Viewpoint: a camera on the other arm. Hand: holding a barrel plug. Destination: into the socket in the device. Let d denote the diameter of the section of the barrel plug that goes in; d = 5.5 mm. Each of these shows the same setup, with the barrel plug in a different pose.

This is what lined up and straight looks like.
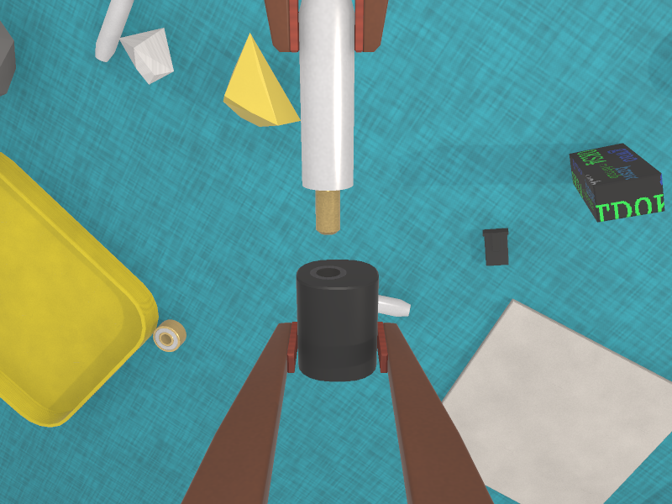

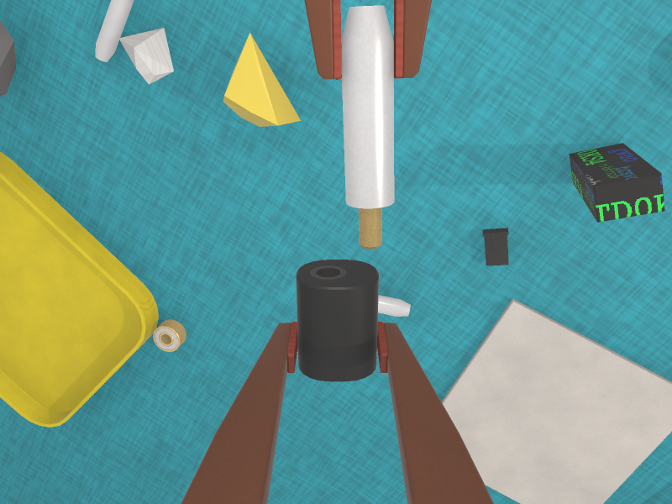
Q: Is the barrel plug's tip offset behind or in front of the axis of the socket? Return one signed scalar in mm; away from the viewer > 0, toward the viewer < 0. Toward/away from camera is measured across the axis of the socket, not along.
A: 6.0
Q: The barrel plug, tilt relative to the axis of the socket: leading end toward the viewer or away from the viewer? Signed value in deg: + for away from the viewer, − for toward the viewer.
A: 0
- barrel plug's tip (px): (370, 246)
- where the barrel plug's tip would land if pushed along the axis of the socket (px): (370, 263)
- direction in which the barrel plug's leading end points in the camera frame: [0.04, 0.93, 0.36]

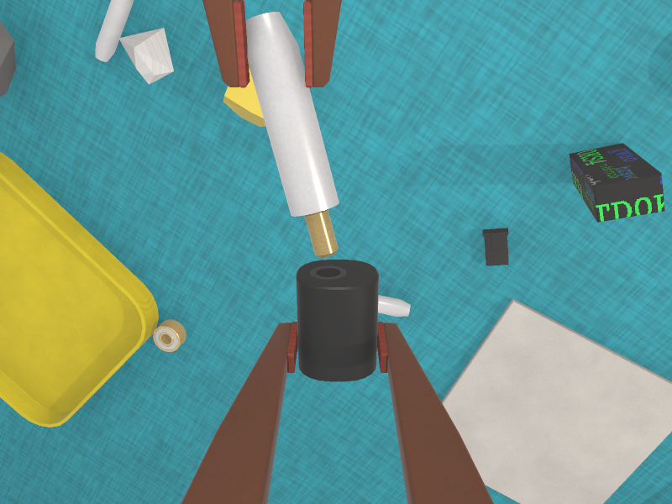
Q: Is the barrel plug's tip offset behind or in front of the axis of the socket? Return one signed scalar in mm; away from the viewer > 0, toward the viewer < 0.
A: 0.0
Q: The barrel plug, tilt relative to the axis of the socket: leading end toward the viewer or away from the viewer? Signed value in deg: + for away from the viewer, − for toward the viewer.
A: -7
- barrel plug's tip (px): (327, 254)
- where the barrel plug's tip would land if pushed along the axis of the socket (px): (327, 272)
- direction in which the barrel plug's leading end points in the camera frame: [0.25, 0.94, 0.24]

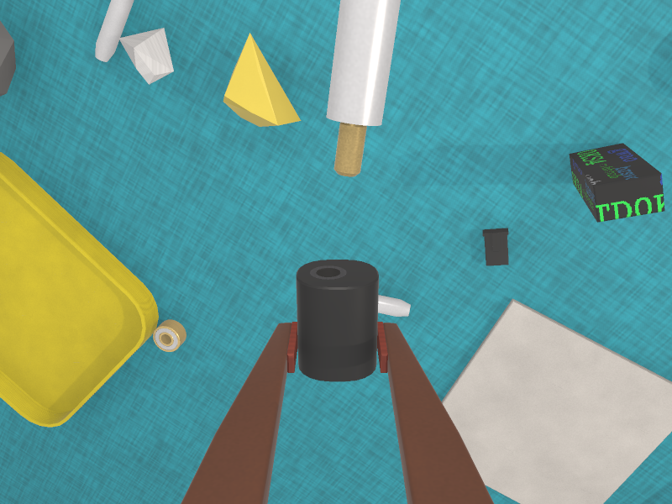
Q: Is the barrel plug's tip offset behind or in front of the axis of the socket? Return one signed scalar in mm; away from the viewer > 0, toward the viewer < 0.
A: -6.4
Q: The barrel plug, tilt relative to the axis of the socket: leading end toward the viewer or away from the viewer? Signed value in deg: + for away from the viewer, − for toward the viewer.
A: 0
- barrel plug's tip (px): (346, 174)
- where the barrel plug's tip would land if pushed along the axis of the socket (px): (346, 283)
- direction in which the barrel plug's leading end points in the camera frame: [-0.13, 0.93, 0.35]

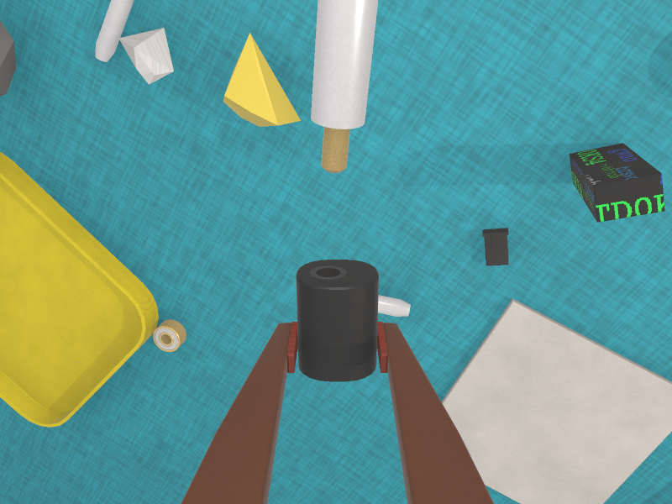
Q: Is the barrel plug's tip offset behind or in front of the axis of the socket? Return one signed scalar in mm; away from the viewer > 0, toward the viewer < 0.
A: -0.6
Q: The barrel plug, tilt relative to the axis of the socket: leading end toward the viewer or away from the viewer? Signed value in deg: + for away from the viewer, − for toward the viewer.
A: 11
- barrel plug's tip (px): (333, 169)
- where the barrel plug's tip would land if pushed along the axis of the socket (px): (333, 273)
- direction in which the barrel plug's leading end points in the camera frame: [-0.08, 0.85, 0.52]

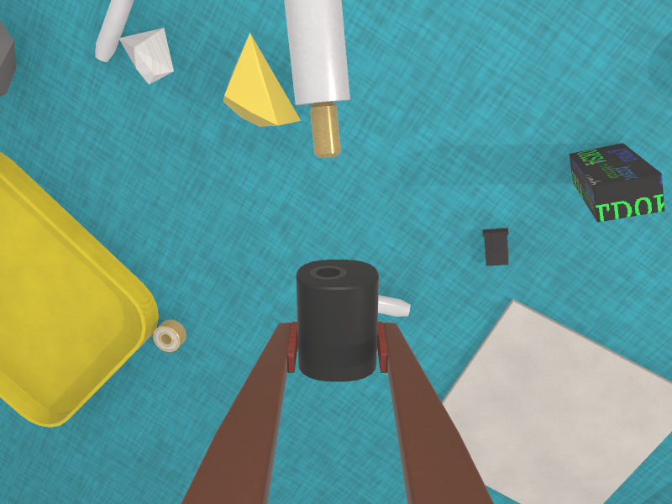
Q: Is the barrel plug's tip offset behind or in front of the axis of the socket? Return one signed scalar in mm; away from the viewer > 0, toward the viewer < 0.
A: -4.4
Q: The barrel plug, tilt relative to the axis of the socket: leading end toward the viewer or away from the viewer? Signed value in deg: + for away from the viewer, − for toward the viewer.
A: -7
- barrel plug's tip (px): (328, 156)
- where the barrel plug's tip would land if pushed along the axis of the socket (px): (328, 280)
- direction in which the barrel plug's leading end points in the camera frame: [0.09, 0.97, 0.23]

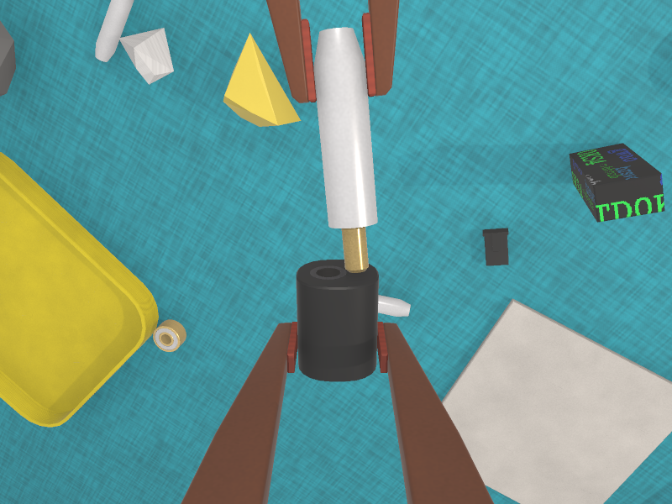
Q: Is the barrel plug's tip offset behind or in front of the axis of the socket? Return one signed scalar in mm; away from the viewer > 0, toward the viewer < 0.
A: 0.0
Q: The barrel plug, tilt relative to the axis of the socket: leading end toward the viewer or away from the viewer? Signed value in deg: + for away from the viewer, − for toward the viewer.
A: -8
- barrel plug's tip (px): (357, 270)
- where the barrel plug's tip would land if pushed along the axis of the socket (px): (357, 272)
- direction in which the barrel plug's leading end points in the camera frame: [0.09, 0.97, 0.21]

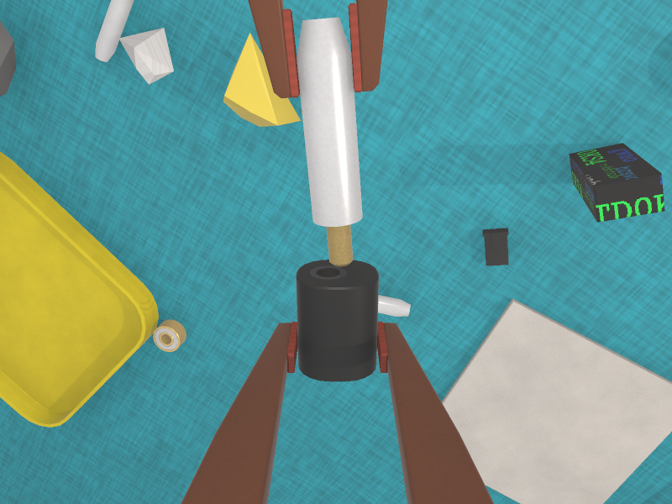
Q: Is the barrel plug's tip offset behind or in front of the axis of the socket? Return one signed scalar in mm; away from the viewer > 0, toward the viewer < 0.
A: 0.6
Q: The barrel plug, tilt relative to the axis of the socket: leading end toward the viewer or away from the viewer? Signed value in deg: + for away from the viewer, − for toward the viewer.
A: 2
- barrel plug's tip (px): (341, 263)
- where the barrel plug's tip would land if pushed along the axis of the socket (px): (341, 271)
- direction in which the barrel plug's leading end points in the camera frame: [0.08, 0.92, 0.38]
